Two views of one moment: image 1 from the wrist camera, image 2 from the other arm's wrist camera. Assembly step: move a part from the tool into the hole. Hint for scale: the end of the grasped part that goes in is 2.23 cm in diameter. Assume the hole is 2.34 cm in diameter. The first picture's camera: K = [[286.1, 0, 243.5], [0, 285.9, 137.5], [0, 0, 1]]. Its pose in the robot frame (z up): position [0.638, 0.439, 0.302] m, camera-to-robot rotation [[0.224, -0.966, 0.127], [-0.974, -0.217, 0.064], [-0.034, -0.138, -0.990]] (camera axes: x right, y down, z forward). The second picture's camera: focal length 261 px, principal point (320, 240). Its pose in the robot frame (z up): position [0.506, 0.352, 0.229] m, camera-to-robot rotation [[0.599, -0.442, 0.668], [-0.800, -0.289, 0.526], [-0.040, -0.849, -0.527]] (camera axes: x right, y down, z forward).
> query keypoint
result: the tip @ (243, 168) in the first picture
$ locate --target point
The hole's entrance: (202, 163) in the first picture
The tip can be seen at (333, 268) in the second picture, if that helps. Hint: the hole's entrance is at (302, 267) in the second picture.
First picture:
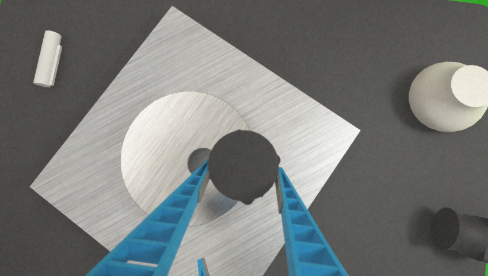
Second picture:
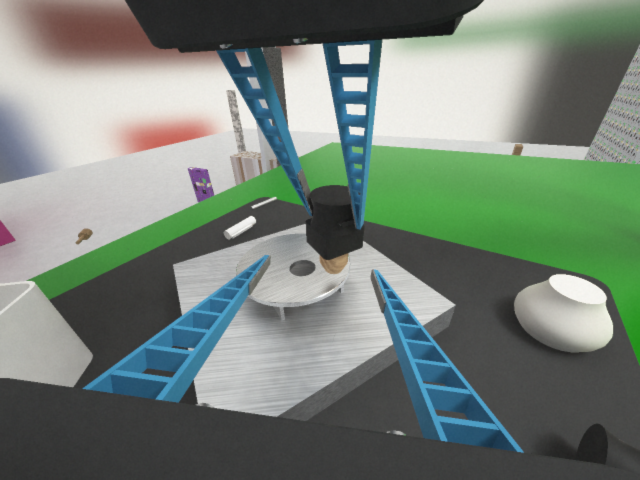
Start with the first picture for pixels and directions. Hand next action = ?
Tilt the part's tail end 2.0° left, pivoting on its tip. Move the part 31 mm left and 5 mm up in the image. Then push it straight in.
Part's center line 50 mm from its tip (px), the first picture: (243, 166)
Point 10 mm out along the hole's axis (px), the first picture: (200, 162)
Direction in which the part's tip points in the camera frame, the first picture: [0.00, 0.13, 0.99]
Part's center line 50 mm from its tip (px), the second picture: (334, 213)
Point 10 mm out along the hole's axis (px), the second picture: (301, 258)
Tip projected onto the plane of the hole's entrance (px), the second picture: (333, 279)
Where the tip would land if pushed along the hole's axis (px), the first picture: (244, 169)
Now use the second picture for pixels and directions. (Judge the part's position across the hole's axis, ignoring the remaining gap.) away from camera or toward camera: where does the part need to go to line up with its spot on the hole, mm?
away from camera, 18 mm
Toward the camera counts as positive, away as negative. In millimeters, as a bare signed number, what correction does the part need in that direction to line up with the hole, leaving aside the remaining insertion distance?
-18
